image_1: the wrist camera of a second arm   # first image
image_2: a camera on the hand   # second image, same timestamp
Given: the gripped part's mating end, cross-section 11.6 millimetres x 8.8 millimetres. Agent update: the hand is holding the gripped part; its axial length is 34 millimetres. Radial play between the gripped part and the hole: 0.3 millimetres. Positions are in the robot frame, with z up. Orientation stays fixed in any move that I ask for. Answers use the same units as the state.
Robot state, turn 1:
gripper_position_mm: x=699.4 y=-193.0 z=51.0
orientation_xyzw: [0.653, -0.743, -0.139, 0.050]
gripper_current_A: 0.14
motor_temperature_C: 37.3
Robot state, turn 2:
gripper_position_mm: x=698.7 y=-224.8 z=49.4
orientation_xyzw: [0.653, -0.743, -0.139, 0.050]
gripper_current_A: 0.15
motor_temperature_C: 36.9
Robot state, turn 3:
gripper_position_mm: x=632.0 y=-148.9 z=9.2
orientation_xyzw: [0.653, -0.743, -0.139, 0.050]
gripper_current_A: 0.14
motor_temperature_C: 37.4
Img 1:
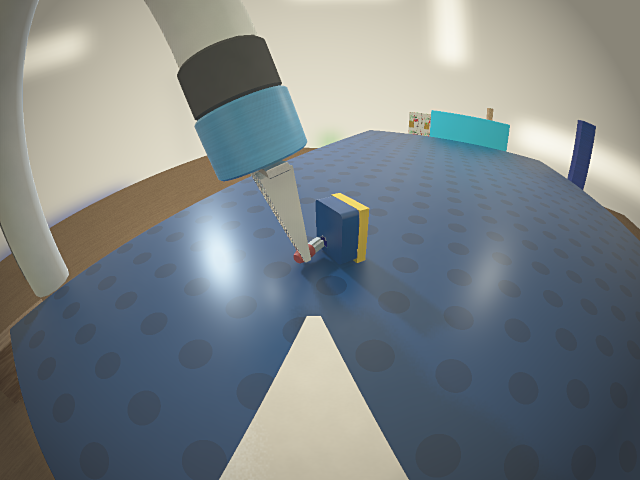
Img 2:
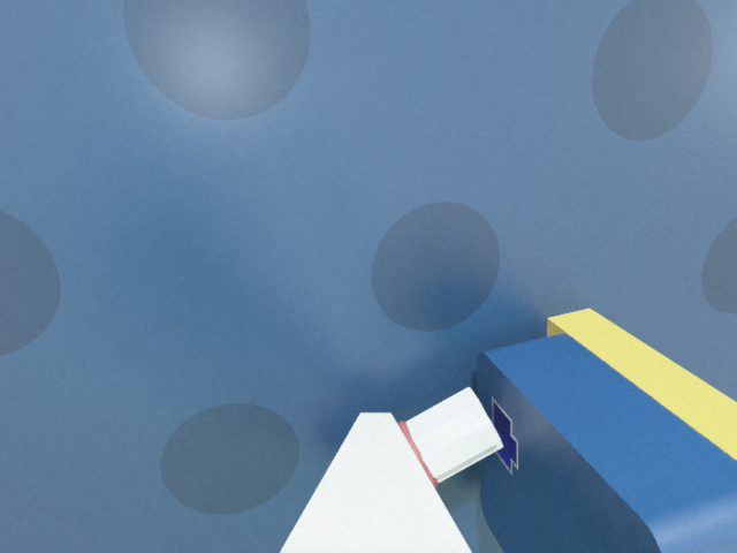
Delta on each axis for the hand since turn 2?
x=-66.7 y=75.9 z=-40.2

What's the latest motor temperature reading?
37.4 C

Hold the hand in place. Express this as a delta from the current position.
x=0.0 y=0.0 z=0.0
